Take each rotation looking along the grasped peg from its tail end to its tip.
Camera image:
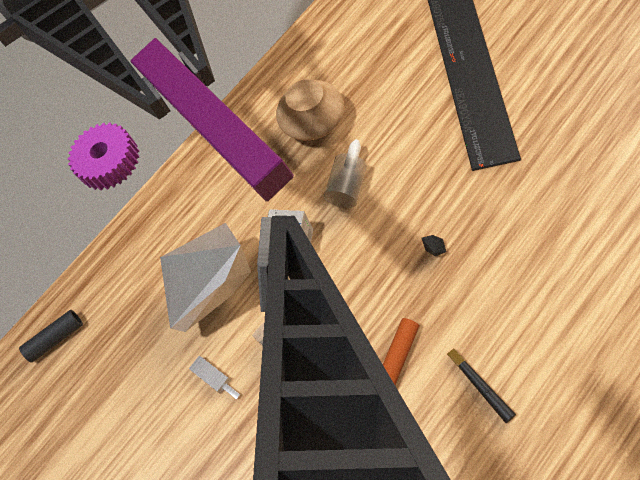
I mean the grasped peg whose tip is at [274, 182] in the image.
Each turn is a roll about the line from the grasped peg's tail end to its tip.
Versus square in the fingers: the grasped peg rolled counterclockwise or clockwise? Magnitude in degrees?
clockwise, 6.5°
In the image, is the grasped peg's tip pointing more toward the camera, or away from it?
toward
